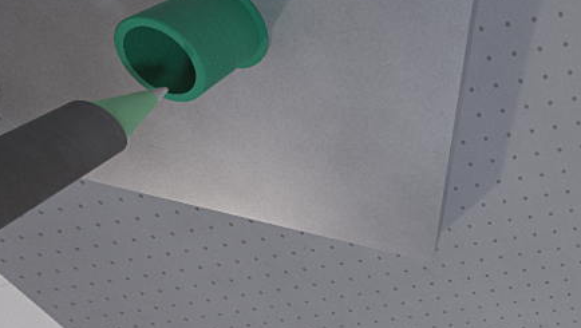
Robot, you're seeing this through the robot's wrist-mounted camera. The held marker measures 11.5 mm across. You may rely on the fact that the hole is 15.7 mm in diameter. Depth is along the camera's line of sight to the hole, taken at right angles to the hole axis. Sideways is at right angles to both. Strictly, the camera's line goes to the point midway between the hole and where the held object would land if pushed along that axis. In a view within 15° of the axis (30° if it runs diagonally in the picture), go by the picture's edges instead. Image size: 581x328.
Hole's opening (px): (160, 61)
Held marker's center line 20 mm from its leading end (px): (114, 117)
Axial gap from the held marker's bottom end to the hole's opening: 3.3 mm
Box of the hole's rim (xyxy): [123, 26, 196, 94]
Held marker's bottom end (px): (165, 89)
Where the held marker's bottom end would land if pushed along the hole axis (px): (172, 84)
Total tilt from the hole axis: 2 degrees
